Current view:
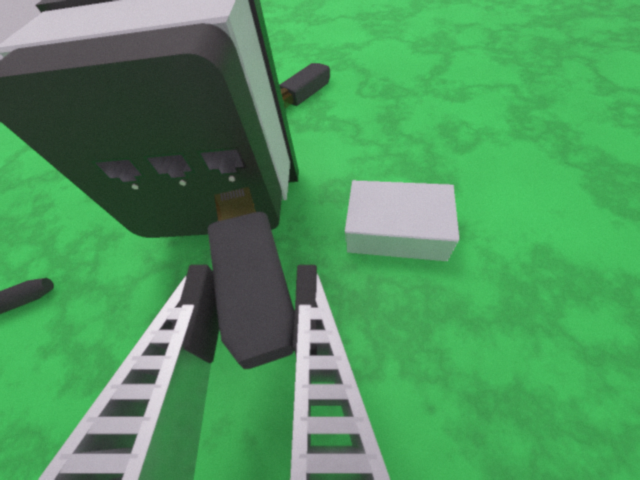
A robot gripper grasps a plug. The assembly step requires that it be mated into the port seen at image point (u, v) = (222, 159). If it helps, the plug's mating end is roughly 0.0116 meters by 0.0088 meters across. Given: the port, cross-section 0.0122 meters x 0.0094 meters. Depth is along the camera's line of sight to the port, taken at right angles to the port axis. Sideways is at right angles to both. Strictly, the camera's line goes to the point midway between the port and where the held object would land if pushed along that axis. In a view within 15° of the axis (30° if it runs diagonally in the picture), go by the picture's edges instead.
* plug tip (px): x=234, y=197
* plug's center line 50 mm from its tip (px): x=262, y=333
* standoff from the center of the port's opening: 7.5 mm
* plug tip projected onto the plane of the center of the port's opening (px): x=237, y=181
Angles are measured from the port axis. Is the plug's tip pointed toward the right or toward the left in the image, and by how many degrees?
Toward the left, 15.2°
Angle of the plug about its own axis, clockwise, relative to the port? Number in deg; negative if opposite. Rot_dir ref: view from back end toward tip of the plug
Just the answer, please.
+6.3
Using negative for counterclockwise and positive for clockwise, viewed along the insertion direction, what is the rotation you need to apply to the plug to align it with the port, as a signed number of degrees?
-6.3°
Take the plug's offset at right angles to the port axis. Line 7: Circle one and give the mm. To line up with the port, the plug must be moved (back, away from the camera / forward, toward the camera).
Forward, toward the camera, 8.2 mm
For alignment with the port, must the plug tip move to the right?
no
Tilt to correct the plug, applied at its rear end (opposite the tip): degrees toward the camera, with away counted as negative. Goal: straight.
-10.6°
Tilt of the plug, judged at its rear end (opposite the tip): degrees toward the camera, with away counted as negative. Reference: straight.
10.6°
